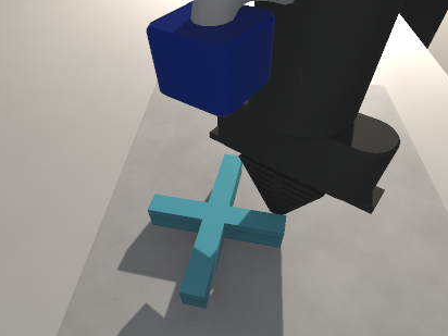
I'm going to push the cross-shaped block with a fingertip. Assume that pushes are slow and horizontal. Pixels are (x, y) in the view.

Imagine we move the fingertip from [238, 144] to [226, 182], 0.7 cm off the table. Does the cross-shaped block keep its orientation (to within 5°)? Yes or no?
Yes
